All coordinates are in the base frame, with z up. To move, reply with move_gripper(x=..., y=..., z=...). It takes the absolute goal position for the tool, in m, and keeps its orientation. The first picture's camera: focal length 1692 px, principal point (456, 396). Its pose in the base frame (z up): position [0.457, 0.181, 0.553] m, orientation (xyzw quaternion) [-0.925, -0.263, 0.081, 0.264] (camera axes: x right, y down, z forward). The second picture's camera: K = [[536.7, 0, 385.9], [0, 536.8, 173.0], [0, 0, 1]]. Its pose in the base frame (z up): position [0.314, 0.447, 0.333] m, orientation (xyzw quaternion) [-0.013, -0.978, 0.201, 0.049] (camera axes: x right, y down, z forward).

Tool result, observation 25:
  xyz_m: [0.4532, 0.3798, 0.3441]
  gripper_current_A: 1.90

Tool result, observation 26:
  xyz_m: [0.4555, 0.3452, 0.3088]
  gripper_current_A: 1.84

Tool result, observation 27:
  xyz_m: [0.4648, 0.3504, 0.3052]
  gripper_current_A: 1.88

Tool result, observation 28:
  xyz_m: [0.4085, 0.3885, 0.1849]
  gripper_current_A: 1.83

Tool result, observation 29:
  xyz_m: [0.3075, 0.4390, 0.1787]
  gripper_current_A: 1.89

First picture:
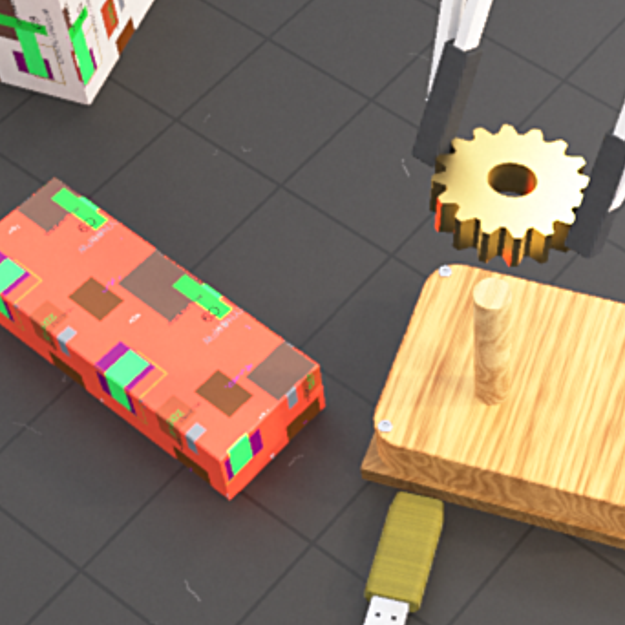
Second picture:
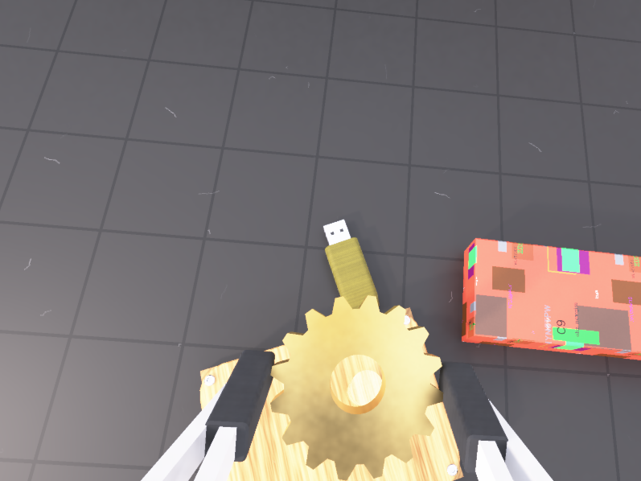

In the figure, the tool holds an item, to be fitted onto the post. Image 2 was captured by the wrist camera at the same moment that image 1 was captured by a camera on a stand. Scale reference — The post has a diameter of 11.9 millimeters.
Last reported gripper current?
1.89 A
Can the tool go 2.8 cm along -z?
move_gripper(x=0.3075, y=0.4390, z=0.1507)
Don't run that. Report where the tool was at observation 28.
[0.4085, 0.3885, 0.1849]
